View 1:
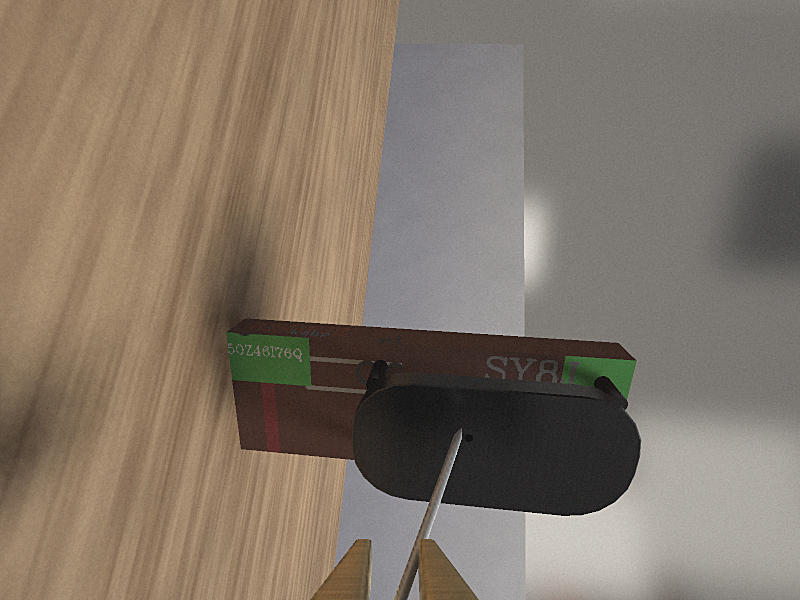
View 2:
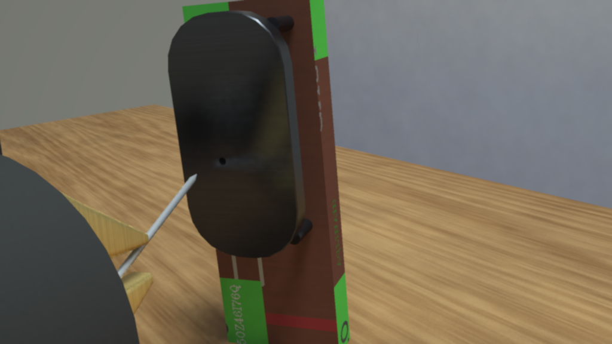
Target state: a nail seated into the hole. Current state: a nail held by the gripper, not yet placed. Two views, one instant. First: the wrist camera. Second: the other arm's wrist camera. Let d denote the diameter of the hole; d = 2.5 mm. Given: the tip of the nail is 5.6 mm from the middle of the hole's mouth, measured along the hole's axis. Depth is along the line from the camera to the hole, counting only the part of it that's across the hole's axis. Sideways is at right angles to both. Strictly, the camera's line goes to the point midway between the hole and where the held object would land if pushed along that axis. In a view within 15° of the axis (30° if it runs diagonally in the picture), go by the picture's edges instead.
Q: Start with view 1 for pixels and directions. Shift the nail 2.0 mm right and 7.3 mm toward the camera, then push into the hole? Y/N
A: No. That move goes the wrong way. Swing the nail's back end 15° right and 2° toward the camera, pivoting on its tip. Move the nail 2.0 mm right and 7.3 mm away from the camera. Then slide it straight in.
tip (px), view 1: (460, 428)
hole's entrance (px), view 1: (468, 438)
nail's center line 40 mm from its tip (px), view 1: (410, 572)
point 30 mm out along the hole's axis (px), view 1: (477, 528)
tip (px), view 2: (196, 174)
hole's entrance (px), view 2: (222, 161)
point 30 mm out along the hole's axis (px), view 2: (171, 188)
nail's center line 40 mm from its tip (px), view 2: (137, 251)
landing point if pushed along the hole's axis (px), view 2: (205, 169)
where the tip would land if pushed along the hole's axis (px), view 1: (460, 416)
